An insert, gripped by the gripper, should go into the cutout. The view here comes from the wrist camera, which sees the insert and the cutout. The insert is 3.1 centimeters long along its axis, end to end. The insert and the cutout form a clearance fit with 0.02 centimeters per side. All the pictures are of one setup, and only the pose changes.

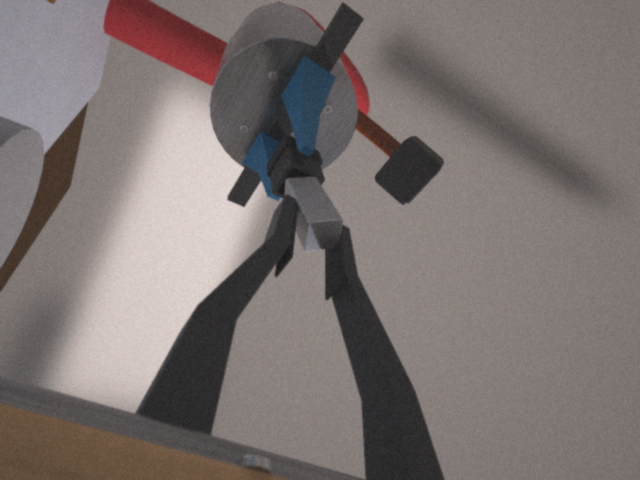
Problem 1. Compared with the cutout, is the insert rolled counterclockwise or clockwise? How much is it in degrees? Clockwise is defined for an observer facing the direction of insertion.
26° counterclockwise

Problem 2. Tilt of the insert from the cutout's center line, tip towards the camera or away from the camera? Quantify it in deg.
2° towards

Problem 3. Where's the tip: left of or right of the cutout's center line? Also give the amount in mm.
0.1 mm right

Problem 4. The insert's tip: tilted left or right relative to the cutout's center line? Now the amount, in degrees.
9° left

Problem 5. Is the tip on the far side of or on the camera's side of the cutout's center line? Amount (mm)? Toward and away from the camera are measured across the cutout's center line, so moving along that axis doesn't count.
0.1 mm to the far side
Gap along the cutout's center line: 3.9 mm

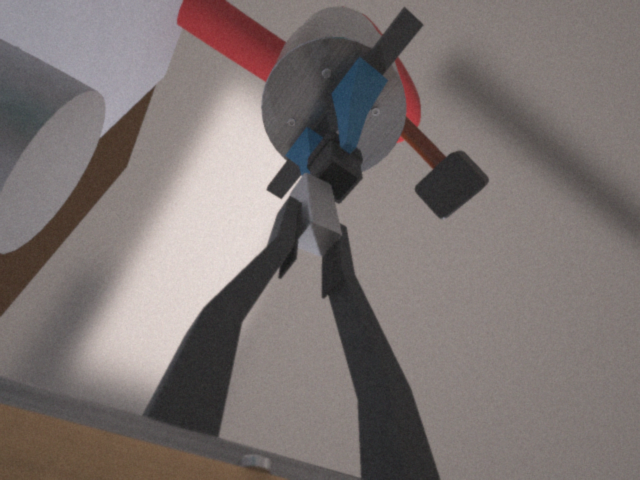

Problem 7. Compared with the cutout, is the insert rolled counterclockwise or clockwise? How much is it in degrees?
3° counterclockwise

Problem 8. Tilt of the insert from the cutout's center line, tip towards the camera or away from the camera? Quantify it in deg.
5° towards

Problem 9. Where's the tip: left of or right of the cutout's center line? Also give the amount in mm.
10.8 mm left

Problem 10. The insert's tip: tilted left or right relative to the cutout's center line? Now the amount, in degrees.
6° left

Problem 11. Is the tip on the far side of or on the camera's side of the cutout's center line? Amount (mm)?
0.8 mm to the far side
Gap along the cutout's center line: 6.0 mm

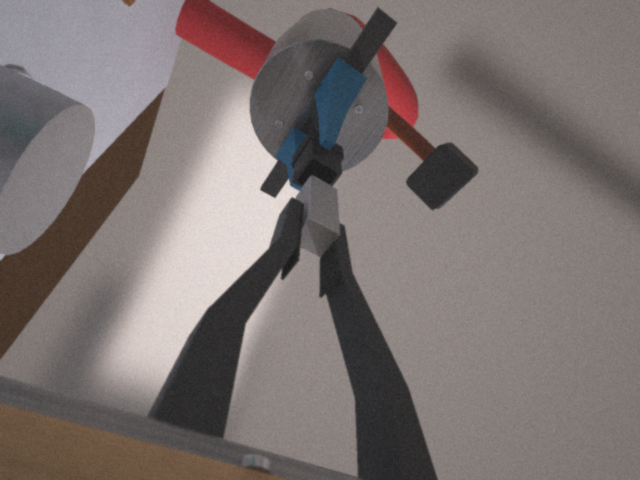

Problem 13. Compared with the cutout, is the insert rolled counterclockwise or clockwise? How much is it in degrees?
0°

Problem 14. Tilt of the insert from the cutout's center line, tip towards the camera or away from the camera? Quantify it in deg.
0°

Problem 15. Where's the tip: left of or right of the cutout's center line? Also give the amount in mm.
0.0 mm

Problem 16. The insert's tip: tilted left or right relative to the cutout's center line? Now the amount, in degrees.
0°

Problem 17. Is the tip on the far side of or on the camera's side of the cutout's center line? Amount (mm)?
0.0 mm
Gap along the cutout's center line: 14.5 mm

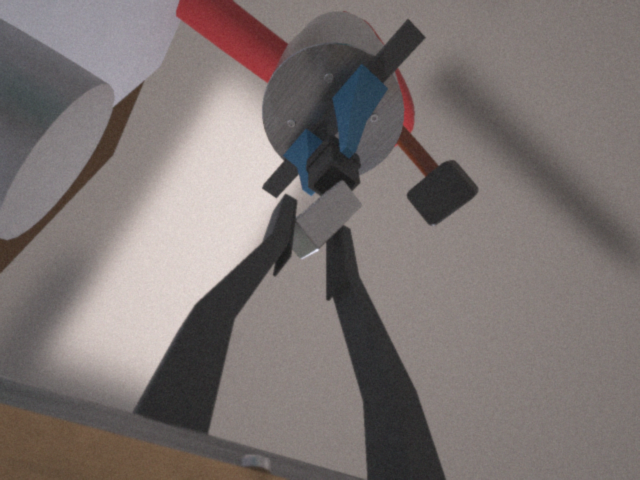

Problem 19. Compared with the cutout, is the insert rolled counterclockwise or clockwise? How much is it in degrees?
2° clockwise

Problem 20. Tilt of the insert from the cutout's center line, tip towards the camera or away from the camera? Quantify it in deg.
2° towards

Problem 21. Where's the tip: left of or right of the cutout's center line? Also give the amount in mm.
3.8 mm right

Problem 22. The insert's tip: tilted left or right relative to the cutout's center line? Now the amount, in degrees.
35° right

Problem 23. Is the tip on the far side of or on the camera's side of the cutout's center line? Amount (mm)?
0.1 mm to the camera's side
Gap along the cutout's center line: 12.6 mm

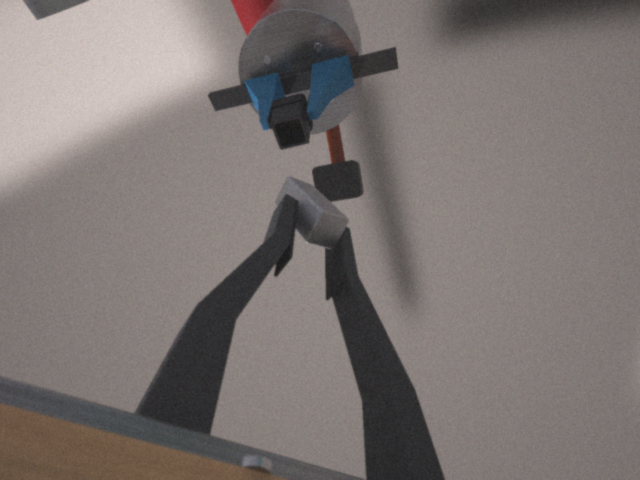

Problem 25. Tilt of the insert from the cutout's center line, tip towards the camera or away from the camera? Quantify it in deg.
12° away

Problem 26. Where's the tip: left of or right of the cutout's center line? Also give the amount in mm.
4.3 mm right

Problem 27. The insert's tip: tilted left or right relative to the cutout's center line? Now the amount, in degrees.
25° left

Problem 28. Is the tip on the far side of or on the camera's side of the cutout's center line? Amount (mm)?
2.2 mm to the camera's side
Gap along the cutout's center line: 57.0 mm

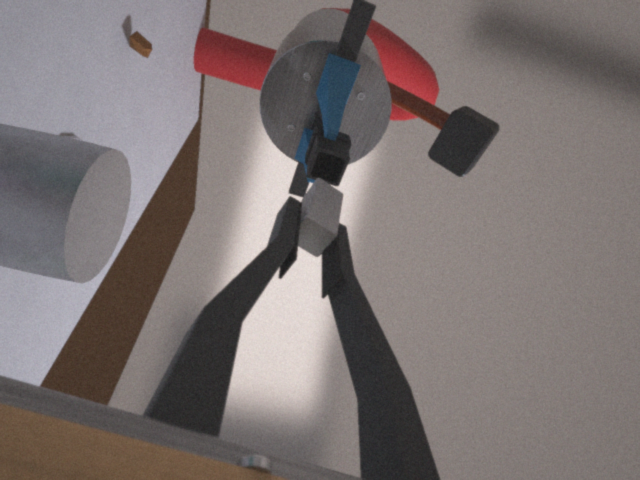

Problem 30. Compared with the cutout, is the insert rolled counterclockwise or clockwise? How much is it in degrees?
14° clockwise

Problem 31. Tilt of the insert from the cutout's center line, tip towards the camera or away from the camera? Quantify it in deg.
3° away

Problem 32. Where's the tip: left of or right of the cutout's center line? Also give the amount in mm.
2.4 mm left

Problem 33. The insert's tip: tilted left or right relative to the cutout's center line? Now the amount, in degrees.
7° right

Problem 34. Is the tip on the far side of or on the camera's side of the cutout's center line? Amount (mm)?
0.6 mm to the camera's side
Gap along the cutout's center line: 28.2 mm

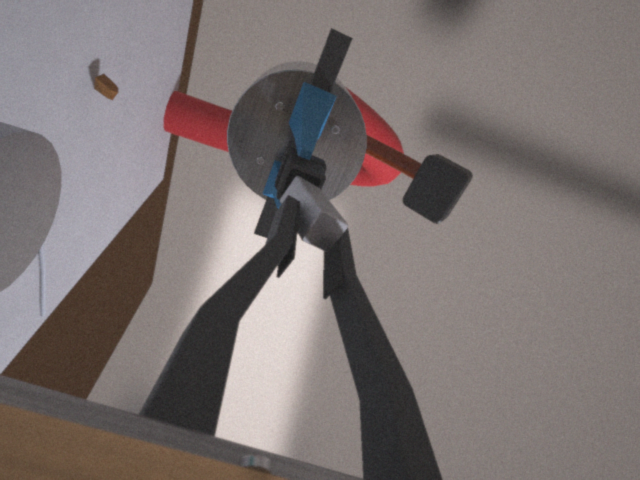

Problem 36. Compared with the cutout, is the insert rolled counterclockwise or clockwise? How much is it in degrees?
14° clockwise

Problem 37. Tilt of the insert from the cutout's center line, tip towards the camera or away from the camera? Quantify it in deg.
8° towards

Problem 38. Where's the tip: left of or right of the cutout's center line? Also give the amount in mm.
0.5 mm left

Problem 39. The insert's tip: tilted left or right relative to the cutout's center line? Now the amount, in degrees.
16° left

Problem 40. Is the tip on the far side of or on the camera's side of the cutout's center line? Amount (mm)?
1.6 mm to the far side
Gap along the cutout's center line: 4.6 mm
